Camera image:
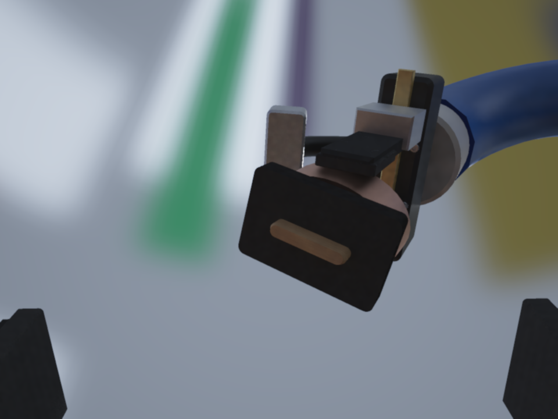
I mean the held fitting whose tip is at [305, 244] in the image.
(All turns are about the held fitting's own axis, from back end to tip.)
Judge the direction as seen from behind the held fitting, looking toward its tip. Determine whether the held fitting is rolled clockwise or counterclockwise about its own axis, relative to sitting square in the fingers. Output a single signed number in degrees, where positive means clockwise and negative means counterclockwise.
-9
